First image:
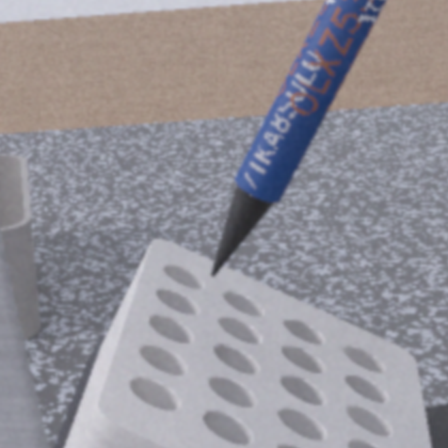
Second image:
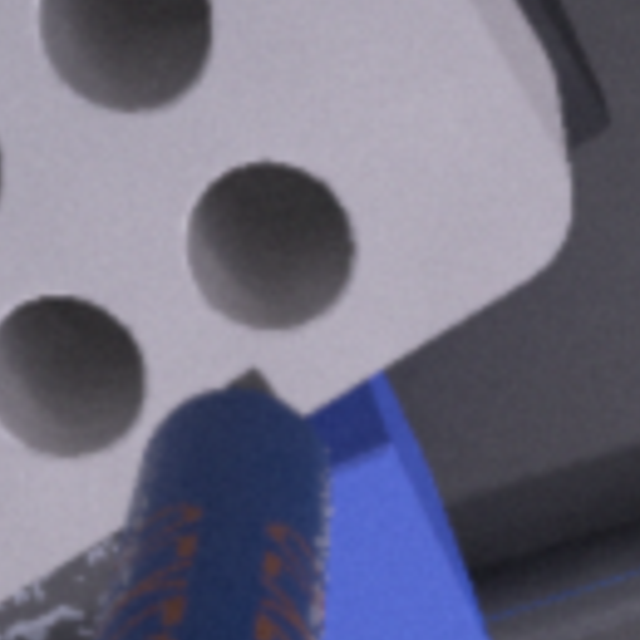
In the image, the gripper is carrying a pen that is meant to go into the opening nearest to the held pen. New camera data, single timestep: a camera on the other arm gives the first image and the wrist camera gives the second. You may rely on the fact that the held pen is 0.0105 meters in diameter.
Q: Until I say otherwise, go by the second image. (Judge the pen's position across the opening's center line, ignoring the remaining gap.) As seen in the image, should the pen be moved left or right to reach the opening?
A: Left

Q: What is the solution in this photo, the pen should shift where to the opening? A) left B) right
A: A
